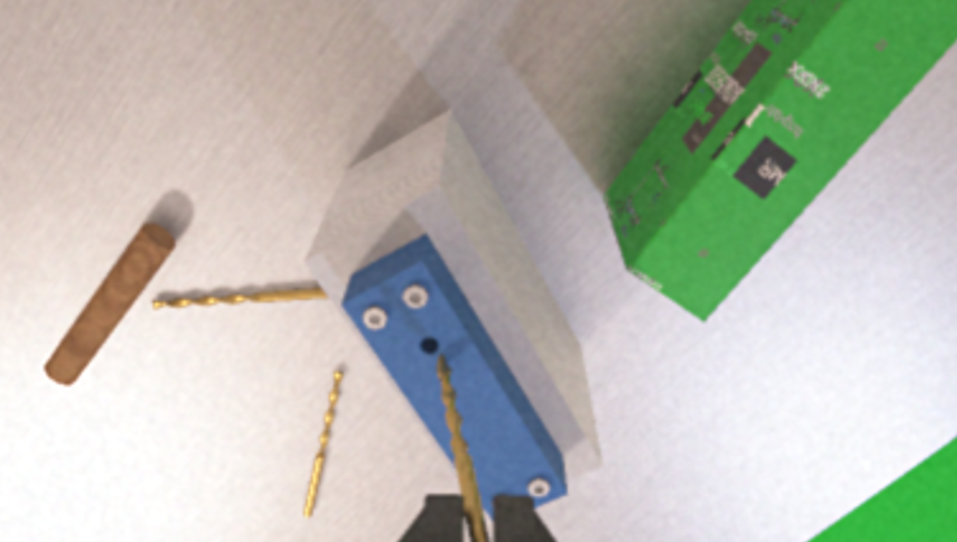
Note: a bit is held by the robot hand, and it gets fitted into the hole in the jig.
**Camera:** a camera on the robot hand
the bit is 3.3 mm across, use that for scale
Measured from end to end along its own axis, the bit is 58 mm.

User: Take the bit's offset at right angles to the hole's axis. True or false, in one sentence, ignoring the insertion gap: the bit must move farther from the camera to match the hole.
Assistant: False, it must not move farther from the camera.
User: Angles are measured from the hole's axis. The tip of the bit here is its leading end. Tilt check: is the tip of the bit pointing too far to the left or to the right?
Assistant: left
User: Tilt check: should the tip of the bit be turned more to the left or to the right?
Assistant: right
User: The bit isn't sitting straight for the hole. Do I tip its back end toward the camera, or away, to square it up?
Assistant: Toward
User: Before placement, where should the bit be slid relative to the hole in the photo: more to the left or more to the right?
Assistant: It should be slid more to the left.
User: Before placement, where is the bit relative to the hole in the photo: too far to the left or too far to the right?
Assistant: It's too far to the right.
